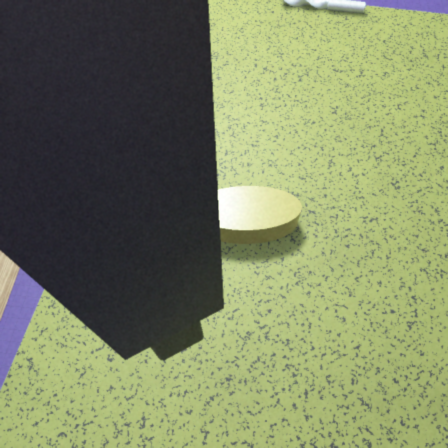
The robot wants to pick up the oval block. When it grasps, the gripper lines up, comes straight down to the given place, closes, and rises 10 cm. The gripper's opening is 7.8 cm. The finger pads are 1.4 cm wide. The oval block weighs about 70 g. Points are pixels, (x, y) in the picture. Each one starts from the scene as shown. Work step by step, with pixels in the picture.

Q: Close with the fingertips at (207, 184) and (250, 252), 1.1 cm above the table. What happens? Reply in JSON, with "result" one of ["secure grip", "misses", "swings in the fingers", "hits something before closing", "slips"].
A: Way in: clear.
The fingers overlap it by 1.4 cm from their tips.
Width at the pads: 4.7 cm
Once gripped, the pads press on it about 10° from head-on.
Weight: about 70 g
Center of mass: (247, 215), 1.6 cm horizontally from the middle of where it's gripped
The pads can hold that.
Answer: {"result": "secure grip"}

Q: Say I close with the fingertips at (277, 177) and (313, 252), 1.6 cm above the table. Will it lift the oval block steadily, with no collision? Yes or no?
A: Way in: clear.
The fingers overlap it by 1.0 cm from their tips.
They meet a corner or a slope.
That's too steep for friction to hold.
Answer: No

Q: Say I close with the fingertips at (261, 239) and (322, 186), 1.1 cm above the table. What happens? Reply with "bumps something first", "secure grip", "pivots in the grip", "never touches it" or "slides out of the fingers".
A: Way in: a finger hits the oval block at (260, 229).
Answer: bumps something first

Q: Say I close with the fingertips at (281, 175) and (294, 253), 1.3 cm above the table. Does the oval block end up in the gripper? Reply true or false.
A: Way in: clear.
The fingers overlap it by 1.2 cm from their tips.
Width at the pads: 3.2 cm
Once gripped, the pads press on it about 20° from head-on.
Weight: about 70 g
Center of mass: (247, 215), 3.5 cm horizontally from the middle of where it's gripped
The pads can hold that.
Answer: true

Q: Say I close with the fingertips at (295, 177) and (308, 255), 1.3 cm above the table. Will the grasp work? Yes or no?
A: Way in: clear.
The fingers overlap it by 1.3 cm from their tips.
They meet a corner or a slope.
That's too steep for friction to hold.
Answer: No

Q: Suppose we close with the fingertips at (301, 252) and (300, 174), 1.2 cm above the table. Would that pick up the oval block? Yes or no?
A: Way in: clear.
The fingers overlap it by 1.3 cm from their tips.
They meet a corner or a slope.
That's too steep for friction to hold.
Answer: No
